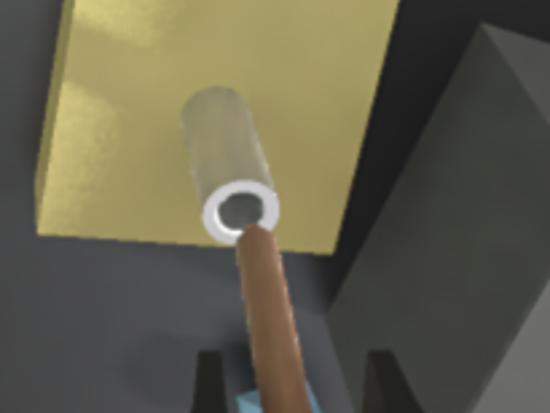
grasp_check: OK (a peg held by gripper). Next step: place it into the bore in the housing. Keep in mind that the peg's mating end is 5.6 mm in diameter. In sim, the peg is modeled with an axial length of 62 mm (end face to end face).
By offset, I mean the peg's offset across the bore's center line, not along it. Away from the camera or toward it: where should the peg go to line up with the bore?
Away from it
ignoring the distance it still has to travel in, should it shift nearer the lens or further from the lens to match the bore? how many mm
further from the lens, 4.1 mm
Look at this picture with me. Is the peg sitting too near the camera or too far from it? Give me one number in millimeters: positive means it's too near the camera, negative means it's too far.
+4.1 mm
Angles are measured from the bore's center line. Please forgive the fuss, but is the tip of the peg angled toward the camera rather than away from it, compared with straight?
No
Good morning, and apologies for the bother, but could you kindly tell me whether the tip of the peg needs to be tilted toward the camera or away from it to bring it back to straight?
Toward
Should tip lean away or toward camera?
toward
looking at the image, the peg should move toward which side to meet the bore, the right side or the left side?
the left side
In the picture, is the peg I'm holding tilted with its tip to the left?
No
